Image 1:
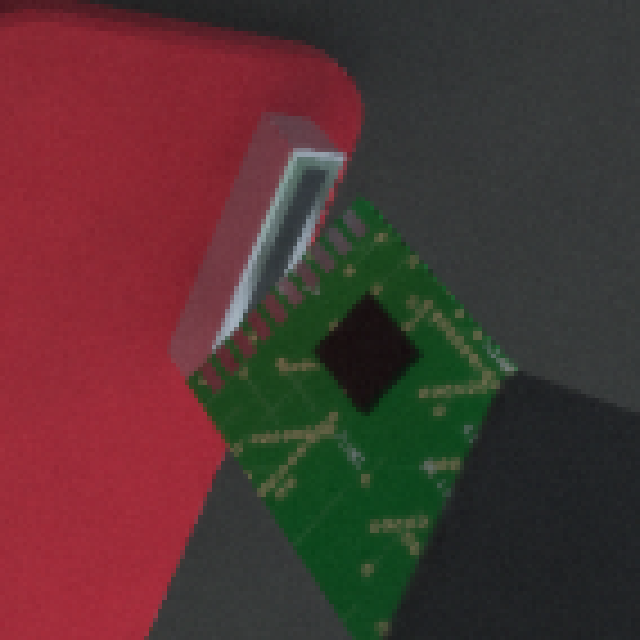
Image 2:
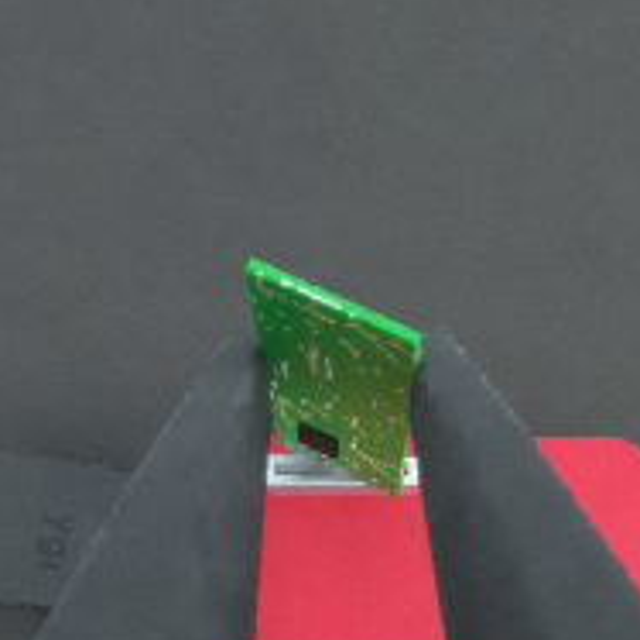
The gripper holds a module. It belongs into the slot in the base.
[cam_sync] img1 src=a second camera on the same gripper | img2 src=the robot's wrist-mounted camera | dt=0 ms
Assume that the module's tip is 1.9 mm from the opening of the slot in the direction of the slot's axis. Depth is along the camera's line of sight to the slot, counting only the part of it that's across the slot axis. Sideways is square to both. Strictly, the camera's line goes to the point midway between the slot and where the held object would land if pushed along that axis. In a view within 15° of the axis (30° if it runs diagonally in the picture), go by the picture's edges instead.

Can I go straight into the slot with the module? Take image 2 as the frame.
Not yet. Twist the module 25.0° counterclockwise, as seen from its rear end. Then guide it straight in.

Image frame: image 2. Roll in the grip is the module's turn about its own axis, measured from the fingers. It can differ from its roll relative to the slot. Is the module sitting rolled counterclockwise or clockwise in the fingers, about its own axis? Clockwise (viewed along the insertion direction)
clockwise

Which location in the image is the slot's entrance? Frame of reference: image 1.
(270, 279)

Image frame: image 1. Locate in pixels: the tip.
(277, 290)

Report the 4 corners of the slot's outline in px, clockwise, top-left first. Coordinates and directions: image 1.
(305, 167), (328, 170), (238, 385), (214, 385)

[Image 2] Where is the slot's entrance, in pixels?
(341, 469)

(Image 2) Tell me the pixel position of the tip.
(340, 467)

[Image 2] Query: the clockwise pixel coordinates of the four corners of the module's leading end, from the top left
(283, 435), (402, 490), (398, 499), (279, 444)

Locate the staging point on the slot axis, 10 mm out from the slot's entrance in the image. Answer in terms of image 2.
(340, 452)

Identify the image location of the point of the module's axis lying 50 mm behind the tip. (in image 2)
(335, 359)

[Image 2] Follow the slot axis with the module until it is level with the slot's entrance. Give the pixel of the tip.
(340, 470)

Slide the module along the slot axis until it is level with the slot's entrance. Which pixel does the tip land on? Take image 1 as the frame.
(268, 278)

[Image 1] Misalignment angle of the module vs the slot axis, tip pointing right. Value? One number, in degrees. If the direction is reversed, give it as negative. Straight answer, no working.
0.0

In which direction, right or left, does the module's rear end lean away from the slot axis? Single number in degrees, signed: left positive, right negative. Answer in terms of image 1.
0.0
